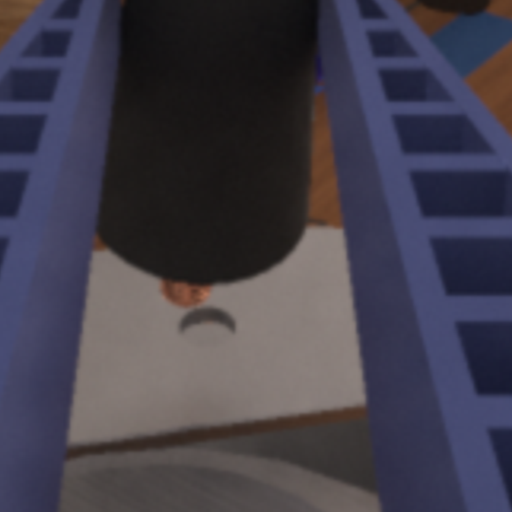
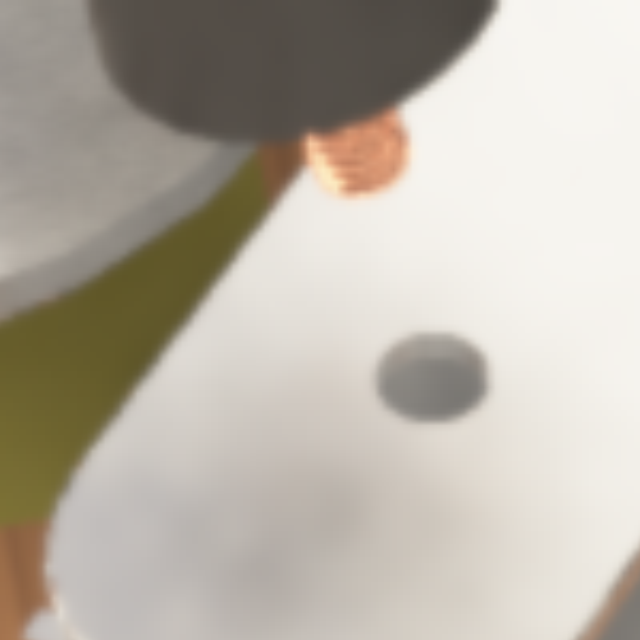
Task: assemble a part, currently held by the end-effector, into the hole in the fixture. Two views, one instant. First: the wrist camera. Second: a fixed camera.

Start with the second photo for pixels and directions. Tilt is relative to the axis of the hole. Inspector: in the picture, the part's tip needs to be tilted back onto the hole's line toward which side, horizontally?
Left
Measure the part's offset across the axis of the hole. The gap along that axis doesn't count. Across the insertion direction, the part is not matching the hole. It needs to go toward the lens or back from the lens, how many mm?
Toward the lens, 8 mm.
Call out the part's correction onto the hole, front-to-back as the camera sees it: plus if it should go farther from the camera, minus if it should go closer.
-8 mm
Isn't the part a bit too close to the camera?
No
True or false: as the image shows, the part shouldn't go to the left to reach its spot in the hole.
True
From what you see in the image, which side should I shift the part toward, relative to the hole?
The right
